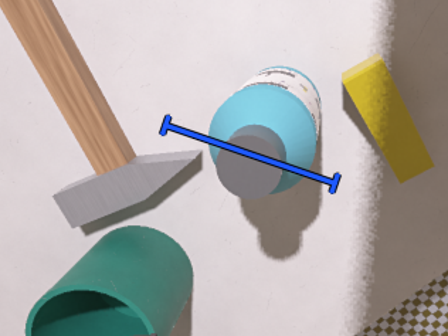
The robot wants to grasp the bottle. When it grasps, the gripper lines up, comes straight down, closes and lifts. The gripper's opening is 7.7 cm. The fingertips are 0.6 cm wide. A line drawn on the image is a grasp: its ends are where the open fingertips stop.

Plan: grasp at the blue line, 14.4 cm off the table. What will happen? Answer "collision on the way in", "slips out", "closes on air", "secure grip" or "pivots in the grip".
secure grip
